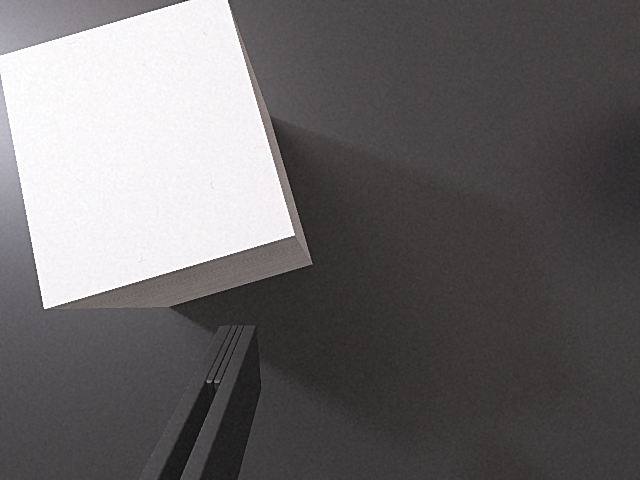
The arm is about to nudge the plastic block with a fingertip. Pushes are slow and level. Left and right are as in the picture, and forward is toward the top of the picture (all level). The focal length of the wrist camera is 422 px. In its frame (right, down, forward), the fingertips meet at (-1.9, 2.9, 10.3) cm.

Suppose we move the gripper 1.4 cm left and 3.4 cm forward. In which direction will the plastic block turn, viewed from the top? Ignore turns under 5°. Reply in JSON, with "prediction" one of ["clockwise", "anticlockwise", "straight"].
{"prediction": "straight"}

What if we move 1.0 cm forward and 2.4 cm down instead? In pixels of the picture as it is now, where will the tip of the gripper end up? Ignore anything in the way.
(258, 312)

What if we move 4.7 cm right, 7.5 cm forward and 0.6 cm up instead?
(428, 58)

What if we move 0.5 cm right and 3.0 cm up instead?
(231, 379)

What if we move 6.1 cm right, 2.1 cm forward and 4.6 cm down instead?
(441, 281)

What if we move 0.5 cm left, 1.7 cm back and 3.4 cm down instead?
(248, 397)

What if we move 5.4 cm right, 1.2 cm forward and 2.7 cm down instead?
(435, 307)
